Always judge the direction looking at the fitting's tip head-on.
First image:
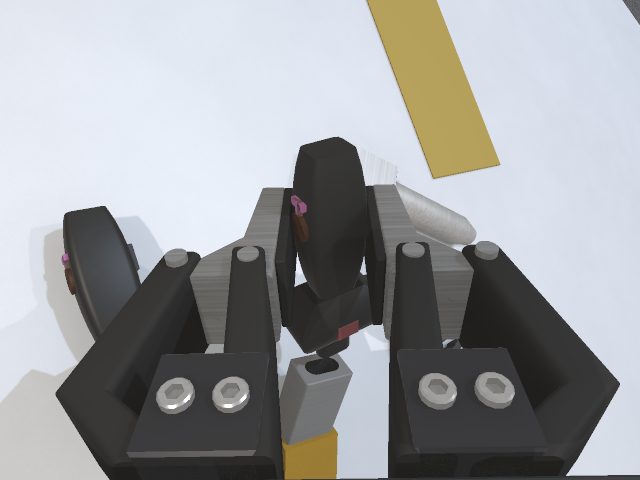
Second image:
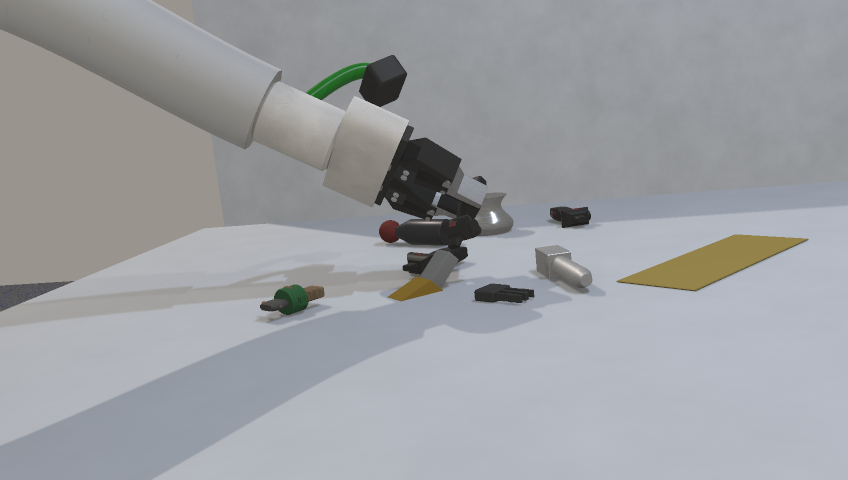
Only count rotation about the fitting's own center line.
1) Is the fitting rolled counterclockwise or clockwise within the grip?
Clockwise

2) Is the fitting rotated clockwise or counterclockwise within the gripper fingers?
Clockwise
